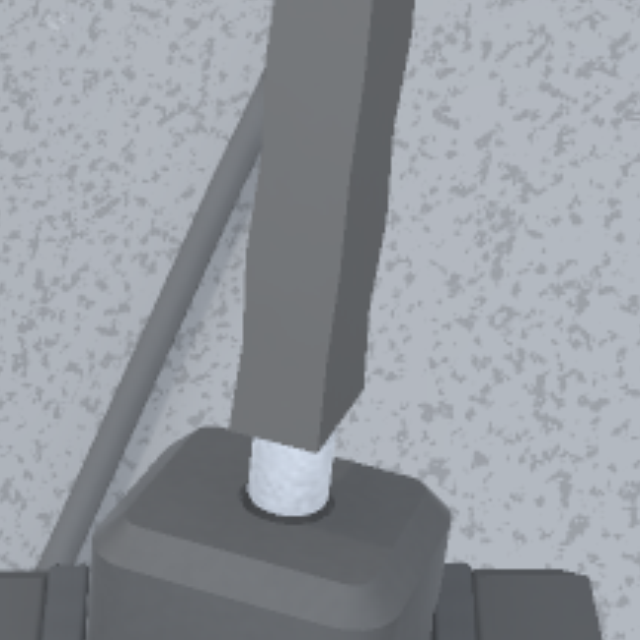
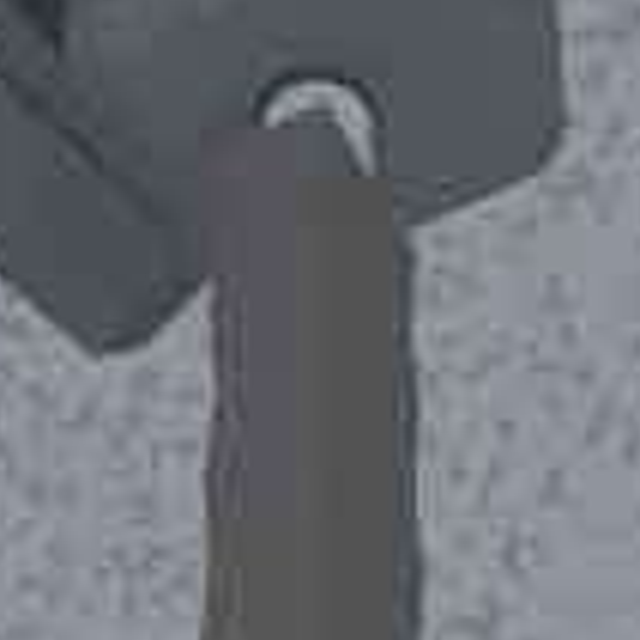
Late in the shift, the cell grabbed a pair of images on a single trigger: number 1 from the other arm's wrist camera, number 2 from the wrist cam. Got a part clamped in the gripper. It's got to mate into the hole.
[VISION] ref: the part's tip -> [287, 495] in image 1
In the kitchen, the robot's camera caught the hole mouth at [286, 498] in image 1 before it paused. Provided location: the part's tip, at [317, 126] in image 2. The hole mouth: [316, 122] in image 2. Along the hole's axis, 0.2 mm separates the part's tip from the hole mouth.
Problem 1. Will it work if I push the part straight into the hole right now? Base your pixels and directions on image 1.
Yes. It's lined up and straight, so push it straight in.
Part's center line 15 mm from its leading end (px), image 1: [318, 231]
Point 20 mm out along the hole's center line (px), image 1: [329, 137]
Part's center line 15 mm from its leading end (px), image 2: [316, 362]
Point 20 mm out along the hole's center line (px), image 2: [315, 444]
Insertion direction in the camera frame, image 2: [-0.01, -0.73, 0.69]
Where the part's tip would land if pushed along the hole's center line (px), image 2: [317, 124]
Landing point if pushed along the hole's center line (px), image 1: [287, 498]
